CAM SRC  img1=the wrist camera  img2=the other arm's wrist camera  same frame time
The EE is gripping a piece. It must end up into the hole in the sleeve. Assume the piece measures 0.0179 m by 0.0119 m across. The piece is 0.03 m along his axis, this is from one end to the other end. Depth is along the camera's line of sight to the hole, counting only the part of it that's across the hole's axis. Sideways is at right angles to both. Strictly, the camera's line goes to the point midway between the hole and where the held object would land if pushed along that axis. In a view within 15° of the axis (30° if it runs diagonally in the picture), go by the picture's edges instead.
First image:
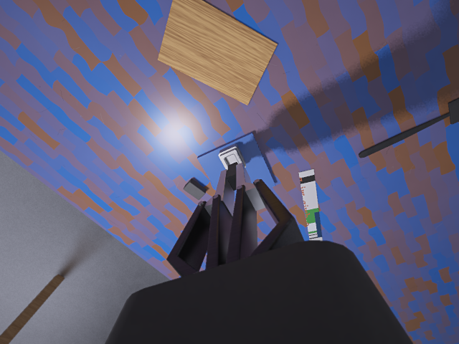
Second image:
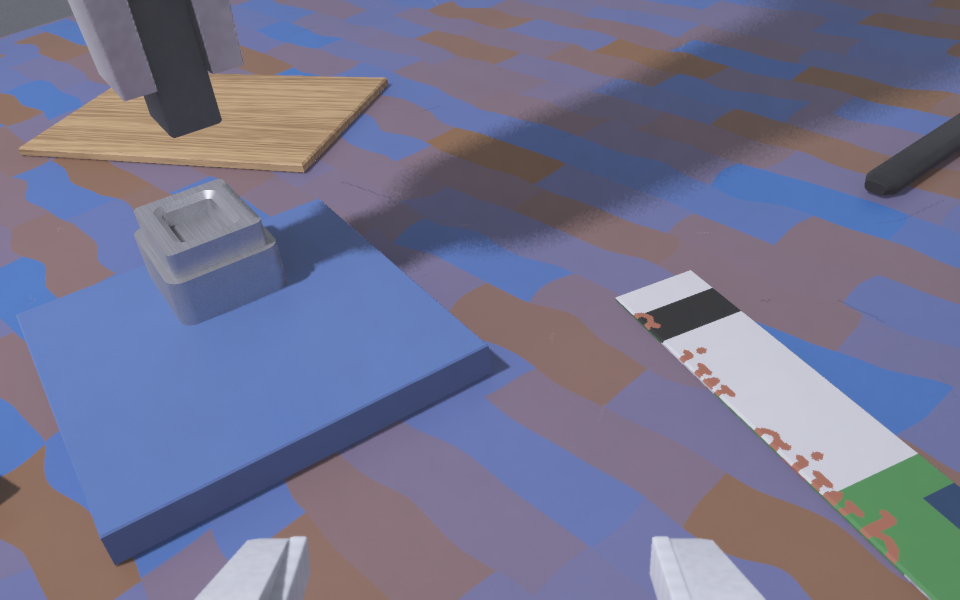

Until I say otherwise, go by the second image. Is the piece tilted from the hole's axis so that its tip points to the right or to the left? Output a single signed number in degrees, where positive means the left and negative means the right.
0
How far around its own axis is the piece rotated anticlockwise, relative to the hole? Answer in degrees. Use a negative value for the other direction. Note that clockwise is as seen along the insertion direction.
0
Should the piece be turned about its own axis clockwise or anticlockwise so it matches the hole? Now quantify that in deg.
0 deg
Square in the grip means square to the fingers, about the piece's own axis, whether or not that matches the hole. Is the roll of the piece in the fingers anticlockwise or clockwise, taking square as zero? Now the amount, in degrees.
0 deg
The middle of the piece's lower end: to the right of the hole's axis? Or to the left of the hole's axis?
Right
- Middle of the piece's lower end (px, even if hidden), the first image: [235, 169]
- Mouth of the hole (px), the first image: [232, 162]
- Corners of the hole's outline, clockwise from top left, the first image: [224, 158], [233, 154], [240, 166], [231, 170]
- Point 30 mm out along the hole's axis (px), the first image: [231, 173]
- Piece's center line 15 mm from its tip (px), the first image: [235, 175]
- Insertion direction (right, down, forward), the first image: [0.03, -0.44, 0.90]
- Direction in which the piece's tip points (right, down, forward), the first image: [0.03, -0.44, 0.90]
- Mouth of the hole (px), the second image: [195, 214]
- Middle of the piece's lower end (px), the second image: [186, 119]
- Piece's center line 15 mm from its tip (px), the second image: [165, 55]
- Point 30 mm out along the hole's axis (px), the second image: [156, 98]
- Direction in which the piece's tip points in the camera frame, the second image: [0.10, 0.81, 0.58]
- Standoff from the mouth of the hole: 23.5 mm
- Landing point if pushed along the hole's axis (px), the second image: [214, 208]
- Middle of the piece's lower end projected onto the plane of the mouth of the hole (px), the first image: [235, 161]
